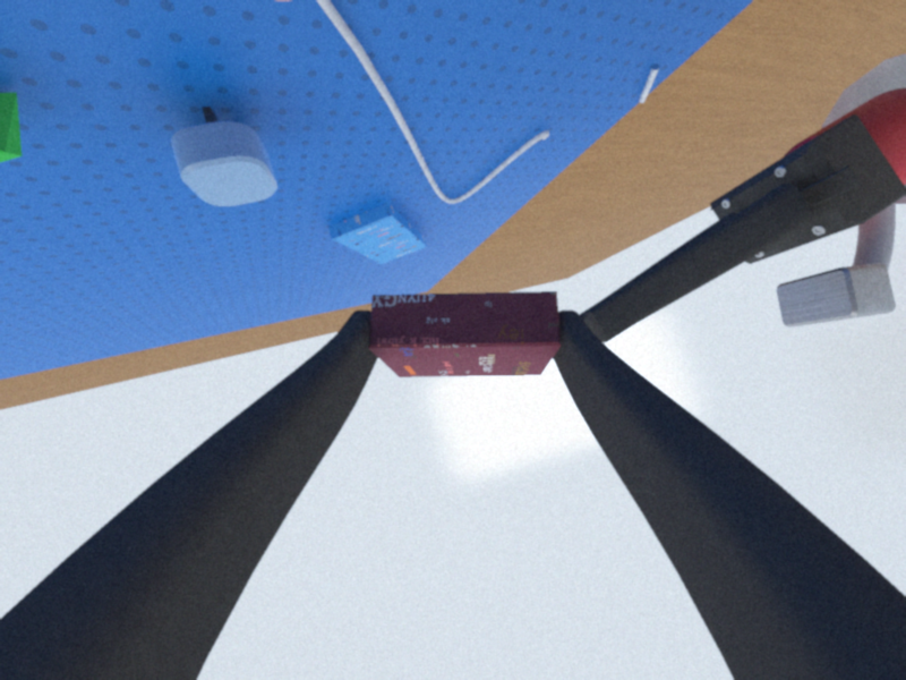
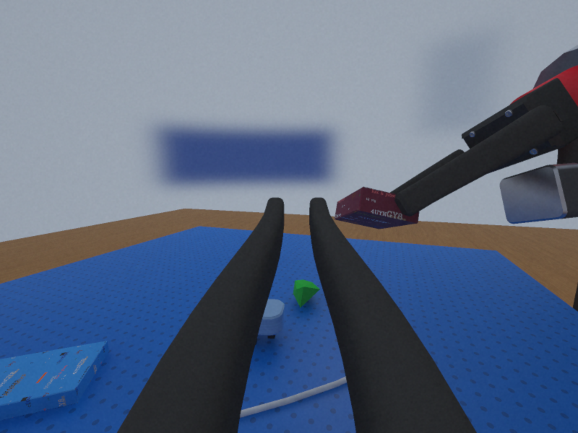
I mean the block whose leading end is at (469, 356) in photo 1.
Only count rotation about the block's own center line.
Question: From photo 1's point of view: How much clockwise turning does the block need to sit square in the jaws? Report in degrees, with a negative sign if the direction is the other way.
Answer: 0
